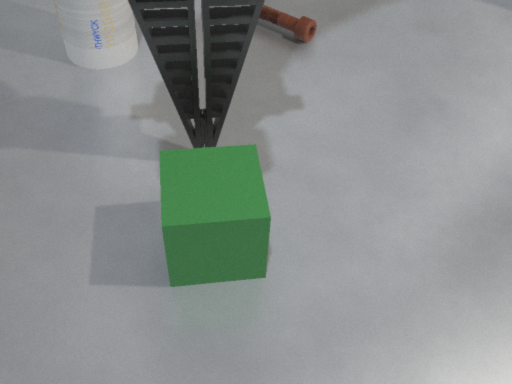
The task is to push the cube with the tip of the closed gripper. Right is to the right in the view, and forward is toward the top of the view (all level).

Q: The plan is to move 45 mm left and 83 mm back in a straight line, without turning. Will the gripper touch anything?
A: Yes
